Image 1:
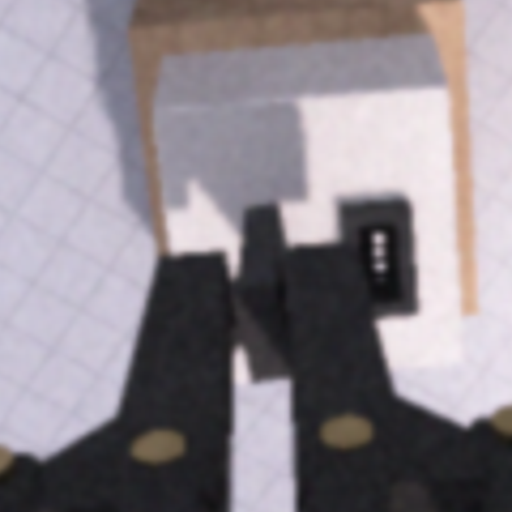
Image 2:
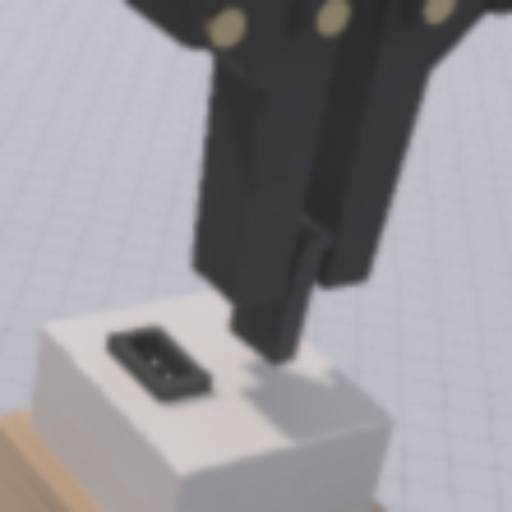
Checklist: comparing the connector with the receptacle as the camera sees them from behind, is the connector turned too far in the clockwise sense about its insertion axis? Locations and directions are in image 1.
No
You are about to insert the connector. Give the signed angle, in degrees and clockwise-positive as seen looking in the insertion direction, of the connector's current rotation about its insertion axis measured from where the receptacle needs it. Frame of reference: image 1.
-5°
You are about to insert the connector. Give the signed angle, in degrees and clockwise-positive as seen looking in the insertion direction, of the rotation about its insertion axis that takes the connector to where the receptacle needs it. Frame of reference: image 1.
+5°
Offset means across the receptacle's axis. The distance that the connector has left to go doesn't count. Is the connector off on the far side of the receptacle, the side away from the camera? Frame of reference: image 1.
No
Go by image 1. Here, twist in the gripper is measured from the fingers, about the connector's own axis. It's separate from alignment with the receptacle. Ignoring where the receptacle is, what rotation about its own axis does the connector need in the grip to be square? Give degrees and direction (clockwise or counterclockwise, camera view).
6° clockwise
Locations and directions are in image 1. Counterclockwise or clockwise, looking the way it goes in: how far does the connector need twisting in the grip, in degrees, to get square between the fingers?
clockwise, 6 degrees
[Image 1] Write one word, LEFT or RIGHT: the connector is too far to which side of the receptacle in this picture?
LEFT
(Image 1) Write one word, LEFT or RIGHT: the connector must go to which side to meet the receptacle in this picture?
RIGHT
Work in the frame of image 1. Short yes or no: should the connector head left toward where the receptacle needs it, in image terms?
No
